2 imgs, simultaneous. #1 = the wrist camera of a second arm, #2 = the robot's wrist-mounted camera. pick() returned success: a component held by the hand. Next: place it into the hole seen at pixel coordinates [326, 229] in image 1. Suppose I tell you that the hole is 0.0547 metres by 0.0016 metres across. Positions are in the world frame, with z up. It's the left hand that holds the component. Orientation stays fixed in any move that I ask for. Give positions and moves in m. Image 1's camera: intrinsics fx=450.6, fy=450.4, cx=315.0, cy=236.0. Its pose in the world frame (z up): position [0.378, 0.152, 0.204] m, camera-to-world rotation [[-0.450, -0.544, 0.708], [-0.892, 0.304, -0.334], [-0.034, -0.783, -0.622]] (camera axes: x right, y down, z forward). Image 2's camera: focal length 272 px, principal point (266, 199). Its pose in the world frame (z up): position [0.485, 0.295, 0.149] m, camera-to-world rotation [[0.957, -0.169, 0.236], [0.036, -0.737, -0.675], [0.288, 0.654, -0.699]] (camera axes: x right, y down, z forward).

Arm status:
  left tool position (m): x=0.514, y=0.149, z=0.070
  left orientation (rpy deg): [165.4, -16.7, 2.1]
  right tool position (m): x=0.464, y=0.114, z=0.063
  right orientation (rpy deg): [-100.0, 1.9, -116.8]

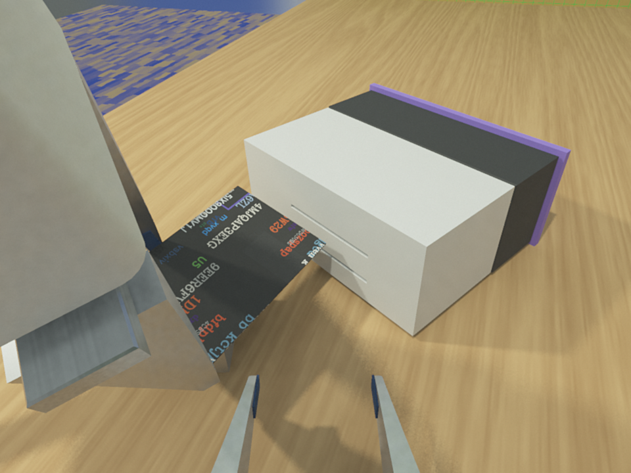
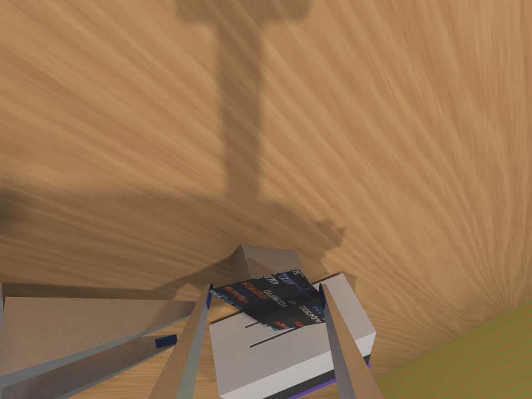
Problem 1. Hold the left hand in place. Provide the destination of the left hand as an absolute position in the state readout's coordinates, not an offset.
x=0.514, y=0.149, z=0.070
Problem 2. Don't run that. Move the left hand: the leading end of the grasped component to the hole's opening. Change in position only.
x=-0.016, y=-0.017, z=-0.005
